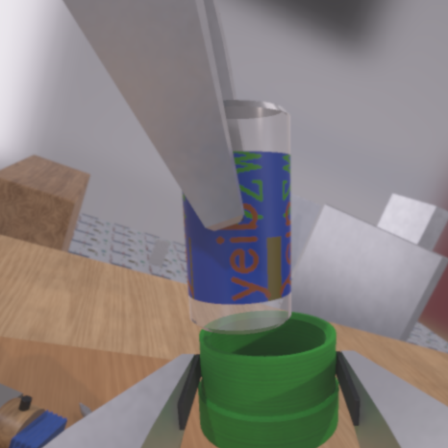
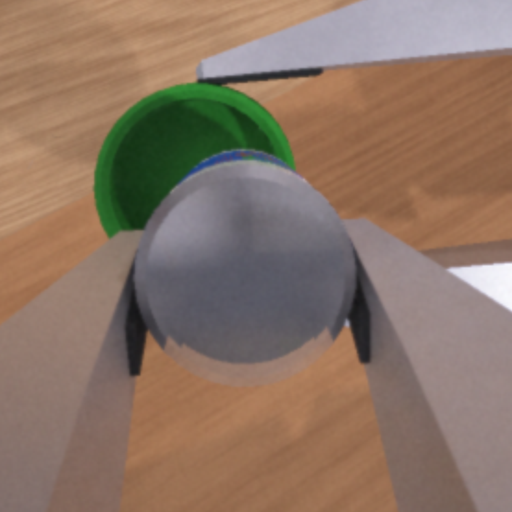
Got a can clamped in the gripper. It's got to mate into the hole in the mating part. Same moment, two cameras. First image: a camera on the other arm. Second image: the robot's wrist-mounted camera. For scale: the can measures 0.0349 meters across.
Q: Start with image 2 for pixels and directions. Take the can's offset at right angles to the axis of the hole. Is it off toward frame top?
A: No

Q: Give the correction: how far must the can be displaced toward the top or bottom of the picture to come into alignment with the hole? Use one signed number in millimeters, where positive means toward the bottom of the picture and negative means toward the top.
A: -8.1 mm

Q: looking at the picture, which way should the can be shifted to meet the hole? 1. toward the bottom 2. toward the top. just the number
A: 2

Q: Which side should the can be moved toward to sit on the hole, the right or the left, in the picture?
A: left

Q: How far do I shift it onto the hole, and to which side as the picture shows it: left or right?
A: 11.7 mm to the left

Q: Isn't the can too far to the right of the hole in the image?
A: Yes
